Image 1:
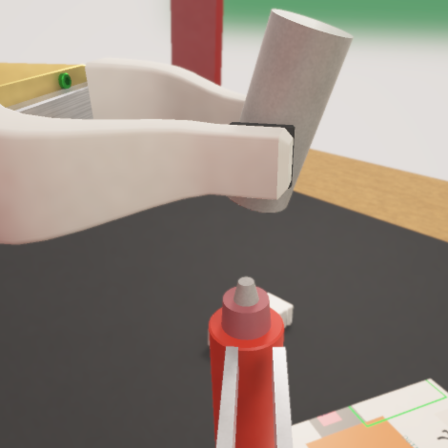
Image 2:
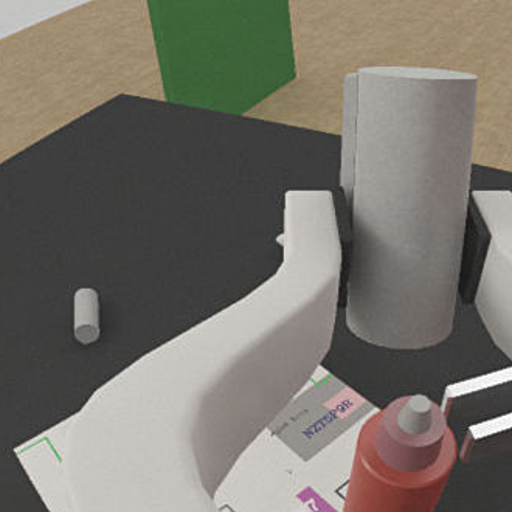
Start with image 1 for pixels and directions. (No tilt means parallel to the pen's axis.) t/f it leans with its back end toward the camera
true

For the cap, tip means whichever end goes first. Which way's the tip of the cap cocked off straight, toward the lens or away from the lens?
Away

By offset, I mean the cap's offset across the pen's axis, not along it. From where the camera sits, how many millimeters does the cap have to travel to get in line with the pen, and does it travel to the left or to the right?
2 mm, to the left

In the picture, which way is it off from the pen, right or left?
right

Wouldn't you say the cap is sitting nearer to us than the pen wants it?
No

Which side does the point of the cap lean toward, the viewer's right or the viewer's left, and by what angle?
The viewer's left, 17°

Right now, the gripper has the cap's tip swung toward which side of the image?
Left
